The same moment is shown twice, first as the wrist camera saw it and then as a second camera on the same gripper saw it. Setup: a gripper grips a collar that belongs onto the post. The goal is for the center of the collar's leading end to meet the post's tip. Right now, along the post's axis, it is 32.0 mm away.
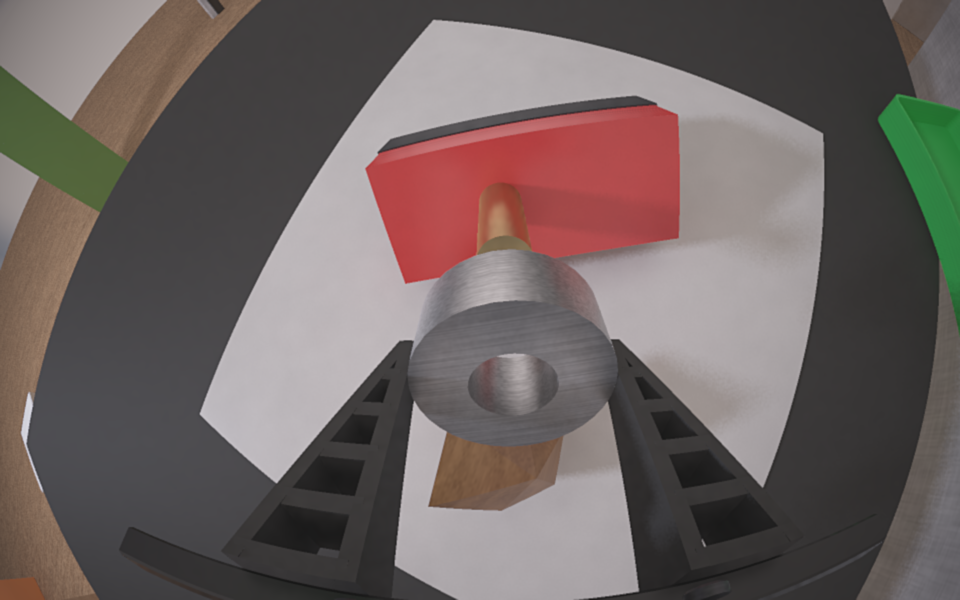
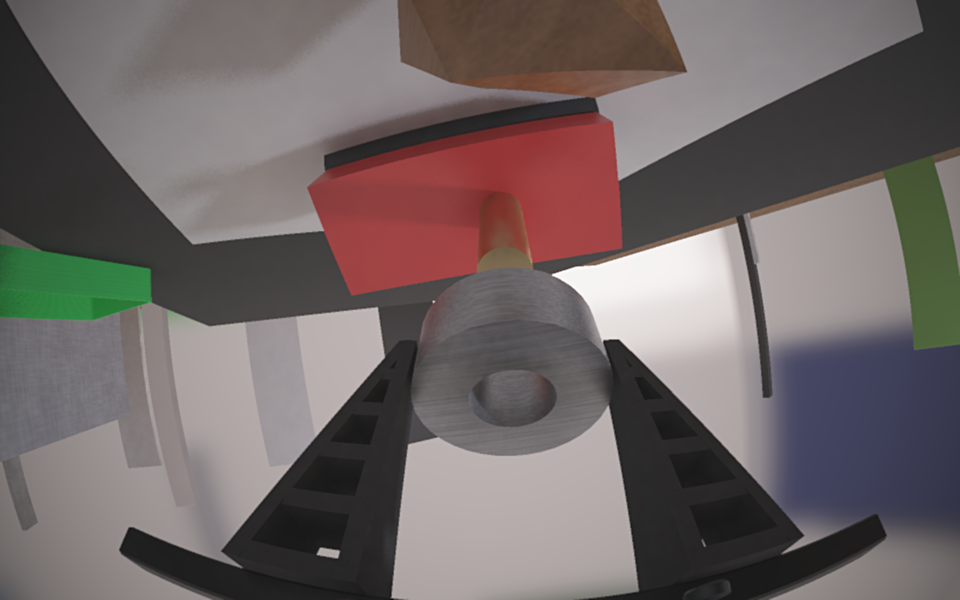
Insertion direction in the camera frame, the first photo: [0.02, -0.57, 0.82]
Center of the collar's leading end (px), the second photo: (509, 343)
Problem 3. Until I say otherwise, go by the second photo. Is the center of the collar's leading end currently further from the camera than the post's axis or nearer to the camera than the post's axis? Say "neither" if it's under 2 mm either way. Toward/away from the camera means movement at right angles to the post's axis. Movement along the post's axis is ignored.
neither
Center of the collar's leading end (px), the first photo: (510, 329)
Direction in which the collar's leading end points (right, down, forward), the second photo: [0.01, -0.57, 0.82]
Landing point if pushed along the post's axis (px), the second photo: (504, 273)
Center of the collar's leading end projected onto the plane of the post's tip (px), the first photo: (505, 260)
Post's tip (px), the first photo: (505, 261)
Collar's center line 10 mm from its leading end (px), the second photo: (511, 373)
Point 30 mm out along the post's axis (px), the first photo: (509, 324)
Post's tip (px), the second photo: (505, 272)
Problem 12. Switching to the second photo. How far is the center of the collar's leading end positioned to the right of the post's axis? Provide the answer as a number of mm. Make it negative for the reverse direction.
-0.1
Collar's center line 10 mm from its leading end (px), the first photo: (512, 359)
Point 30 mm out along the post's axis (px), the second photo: (509, 337)
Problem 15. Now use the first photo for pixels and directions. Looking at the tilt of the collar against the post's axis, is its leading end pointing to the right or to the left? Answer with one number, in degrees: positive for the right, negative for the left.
0
